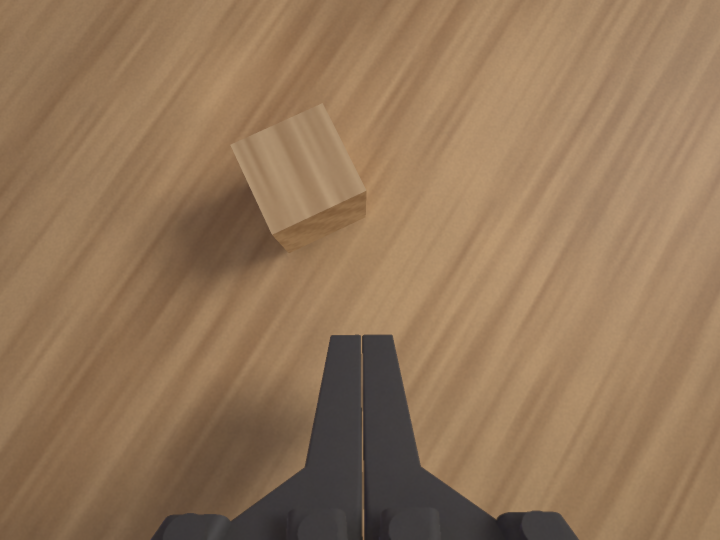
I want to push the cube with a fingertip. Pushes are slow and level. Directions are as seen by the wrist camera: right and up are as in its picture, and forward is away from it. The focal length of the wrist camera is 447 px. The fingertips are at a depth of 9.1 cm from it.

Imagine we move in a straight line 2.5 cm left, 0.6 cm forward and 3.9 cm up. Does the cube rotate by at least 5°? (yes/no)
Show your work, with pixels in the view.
The push goes from (361, 369) to (246, 185).
In the view, it goes mostly up.
The center of mass is at (304, 184). Projected to the push's height, it's at (300, 174).
The push's line passes left of the center of mass.
Pushing up, left of the center of mass, turns it clockwise.
Answer: yes

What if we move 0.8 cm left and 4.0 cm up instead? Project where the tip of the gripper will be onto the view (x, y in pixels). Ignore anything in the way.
(321, 174)
